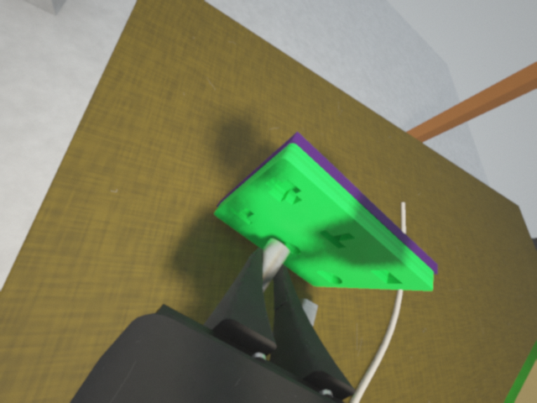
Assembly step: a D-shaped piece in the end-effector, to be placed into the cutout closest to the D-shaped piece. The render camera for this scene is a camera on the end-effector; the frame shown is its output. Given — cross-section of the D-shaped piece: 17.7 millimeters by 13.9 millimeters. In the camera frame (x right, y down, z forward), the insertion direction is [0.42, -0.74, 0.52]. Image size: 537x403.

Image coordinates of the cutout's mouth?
(289, 248)
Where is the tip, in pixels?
(279, 245)
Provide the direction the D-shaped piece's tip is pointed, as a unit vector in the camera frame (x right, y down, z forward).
[0.58, -0.74, 0.34]
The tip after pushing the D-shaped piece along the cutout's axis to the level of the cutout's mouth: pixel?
(283, 238)
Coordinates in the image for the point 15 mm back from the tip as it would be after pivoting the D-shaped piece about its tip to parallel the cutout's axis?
(271, 263)
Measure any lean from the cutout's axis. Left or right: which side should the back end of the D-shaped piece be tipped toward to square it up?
Right
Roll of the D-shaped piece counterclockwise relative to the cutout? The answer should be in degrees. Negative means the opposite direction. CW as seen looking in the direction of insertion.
0
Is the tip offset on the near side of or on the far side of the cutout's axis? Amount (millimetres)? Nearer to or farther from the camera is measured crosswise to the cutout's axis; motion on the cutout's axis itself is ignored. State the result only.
10 mm to the near side
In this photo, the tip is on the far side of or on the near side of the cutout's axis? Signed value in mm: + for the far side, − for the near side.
-10
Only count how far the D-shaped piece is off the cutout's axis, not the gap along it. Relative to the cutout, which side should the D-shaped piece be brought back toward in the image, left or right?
Right
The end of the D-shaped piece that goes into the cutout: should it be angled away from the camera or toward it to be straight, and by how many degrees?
Away from the camera, 10°
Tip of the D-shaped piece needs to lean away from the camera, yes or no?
Yes
